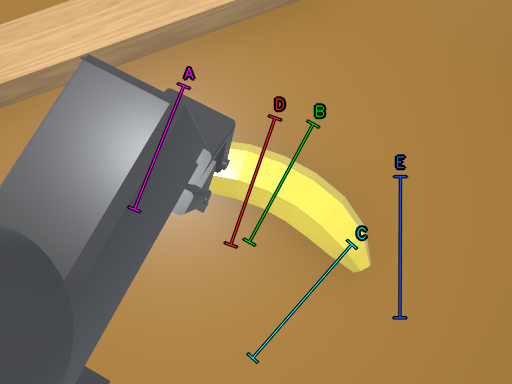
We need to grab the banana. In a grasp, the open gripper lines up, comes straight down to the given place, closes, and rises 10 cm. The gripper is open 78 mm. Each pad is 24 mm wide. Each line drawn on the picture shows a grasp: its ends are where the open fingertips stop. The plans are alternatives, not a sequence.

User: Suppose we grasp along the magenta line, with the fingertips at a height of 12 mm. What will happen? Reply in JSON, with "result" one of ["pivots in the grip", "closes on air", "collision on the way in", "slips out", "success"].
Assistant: {"result": "slips out"}

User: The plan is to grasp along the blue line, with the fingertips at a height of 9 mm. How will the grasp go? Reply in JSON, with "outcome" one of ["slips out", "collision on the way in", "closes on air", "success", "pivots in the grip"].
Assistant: {"outcome": "closes on air"}

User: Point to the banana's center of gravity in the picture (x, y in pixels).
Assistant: (269, 190)
